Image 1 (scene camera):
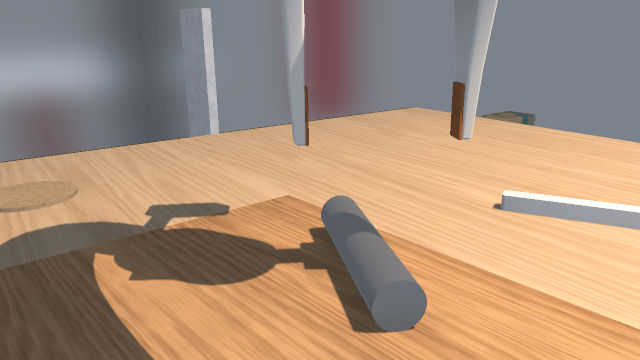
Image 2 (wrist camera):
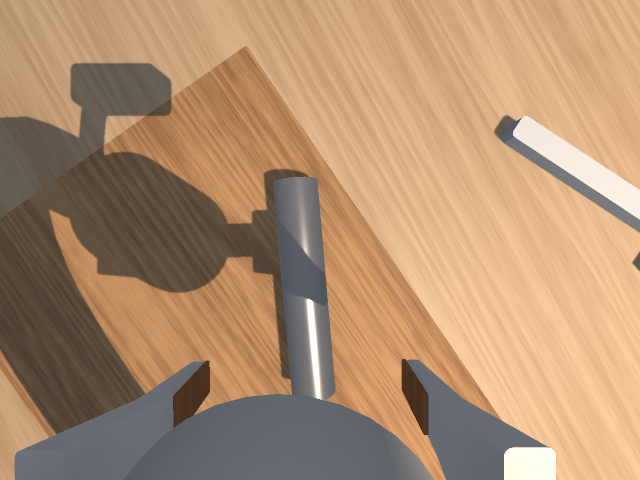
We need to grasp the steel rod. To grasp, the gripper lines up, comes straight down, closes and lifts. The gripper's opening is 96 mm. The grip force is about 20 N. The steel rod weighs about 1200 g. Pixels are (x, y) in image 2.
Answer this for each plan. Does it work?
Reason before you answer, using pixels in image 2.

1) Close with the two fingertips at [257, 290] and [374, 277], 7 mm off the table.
Way in: clear.
The fingers overlap it by 27 mm from their tips.
Width at the pads: 34 mm
Once gripped, the pads press on it head-on.
Weight: about 1200 g
Center of mass: [304, 286], 0 mm horizontally from the middle of where it's gripped
The pads can hold that.
Answer: Yes
